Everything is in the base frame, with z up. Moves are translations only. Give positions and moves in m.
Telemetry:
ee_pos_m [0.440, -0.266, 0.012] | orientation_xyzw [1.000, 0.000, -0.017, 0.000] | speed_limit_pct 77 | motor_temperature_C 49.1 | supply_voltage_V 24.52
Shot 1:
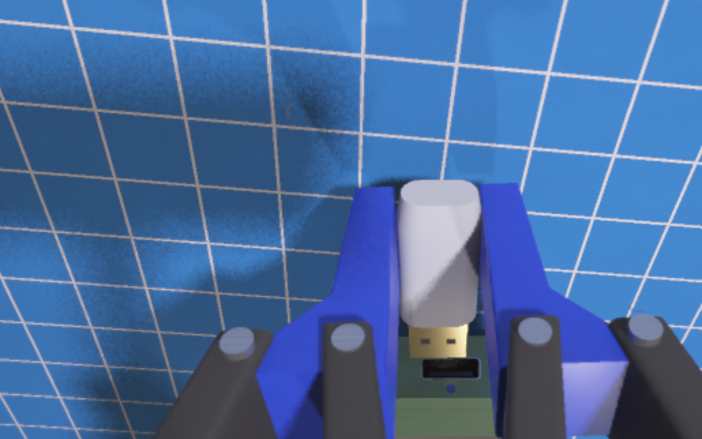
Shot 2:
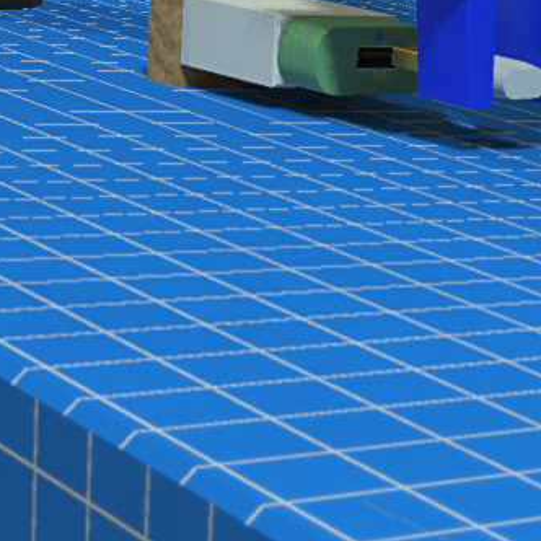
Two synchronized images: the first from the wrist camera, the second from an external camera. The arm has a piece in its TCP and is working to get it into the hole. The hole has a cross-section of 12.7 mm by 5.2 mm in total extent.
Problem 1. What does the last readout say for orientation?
[1.000, 0.000, -0.017, 0.000]
